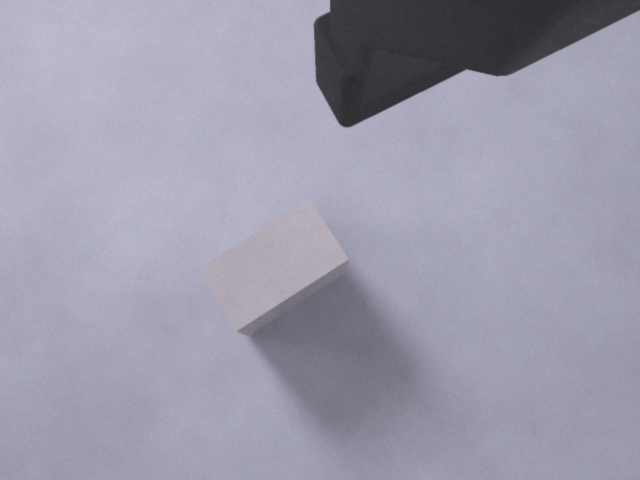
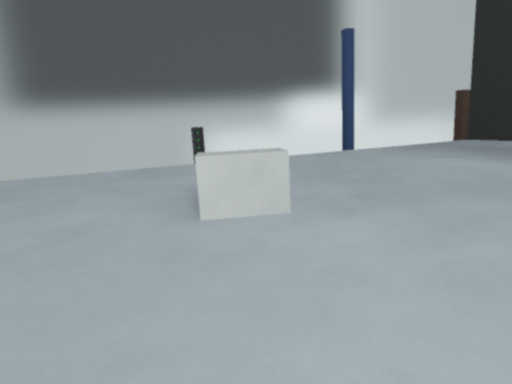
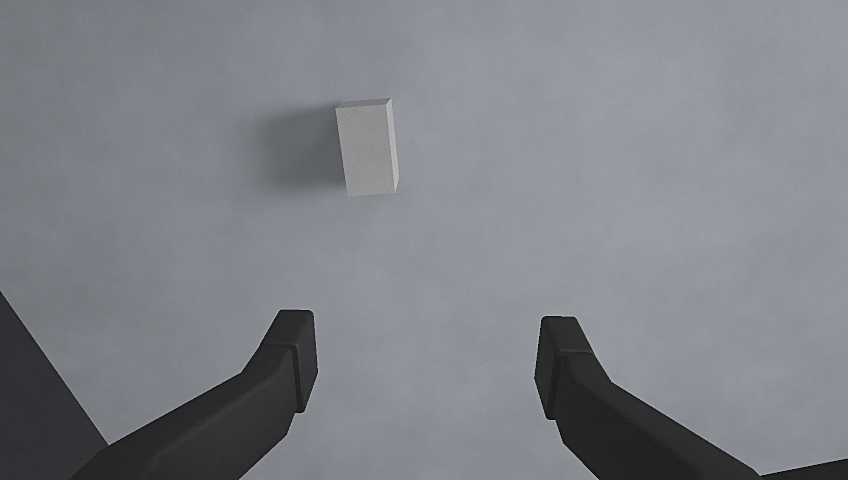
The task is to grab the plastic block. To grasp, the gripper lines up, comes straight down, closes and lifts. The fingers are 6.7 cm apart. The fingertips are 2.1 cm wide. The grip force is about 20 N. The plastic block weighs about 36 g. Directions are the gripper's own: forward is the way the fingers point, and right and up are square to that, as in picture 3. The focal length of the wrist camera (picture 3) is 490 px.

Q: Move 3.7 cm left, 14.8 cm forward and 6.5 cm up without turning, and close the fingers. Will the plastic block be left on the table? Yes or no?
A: Yes
